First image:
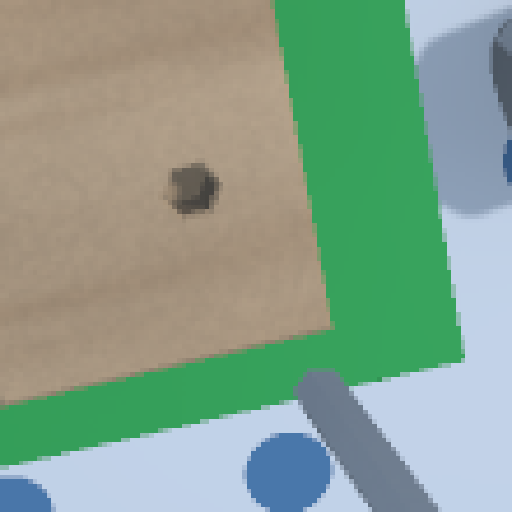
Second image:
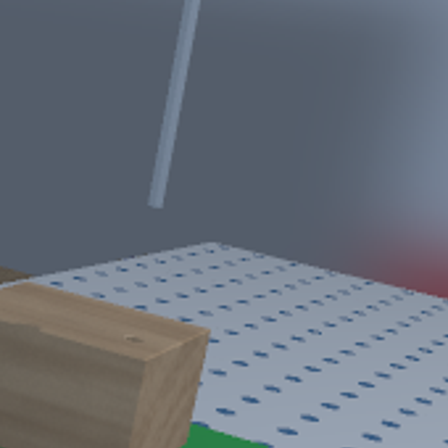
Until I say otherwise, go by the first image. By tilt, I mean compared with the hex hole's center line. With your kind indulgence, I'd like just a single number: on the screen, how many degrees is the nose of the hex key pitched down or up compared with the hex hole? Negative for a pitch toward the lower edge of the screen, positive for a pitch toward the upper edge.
+3°
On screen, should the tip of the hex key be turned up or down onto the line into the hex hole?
down
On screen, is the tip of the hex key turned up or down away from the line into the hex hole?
up
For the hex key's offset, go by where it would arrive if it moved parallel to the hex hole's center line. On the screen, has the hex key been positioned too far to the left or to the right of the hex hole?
It has been positioned too far to the right.
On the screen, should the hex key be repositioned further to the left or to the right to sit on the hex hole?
It should be repositioned further to the left.
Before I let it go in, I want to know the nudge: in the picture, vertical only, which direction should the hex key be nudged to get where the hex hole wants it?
Up
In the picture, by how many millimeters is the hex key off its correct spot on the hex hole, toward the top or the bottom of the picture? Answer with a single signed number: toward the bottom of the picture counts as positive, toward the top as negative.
+5.2 mm
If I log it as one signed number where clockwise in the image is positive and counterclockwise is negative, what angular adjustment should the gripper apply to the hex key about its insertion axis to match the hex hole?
-14°
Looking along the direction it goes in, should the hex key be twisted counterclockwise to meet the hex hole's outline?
Yes.
